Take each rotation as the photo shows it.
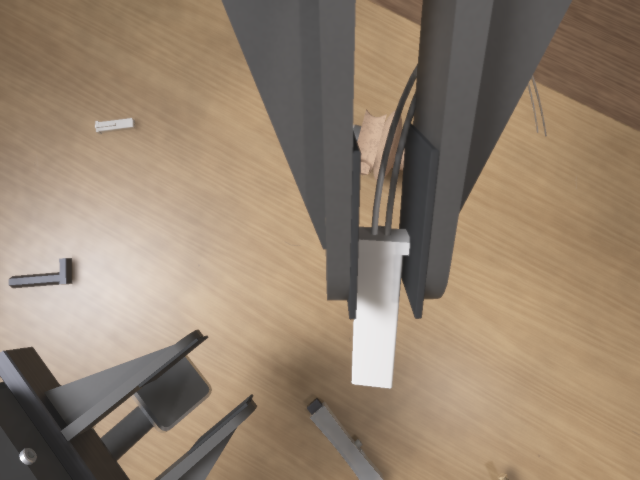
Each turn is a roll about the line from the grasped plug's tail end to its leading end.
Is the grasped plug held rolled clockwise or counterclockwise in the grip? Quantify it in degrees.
Clockwise, 10°
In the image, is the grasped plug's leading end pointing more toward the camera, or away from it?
Away
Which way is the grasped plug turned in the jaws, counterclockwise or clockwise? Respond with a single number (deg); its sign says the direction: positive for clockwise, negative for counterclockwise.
10
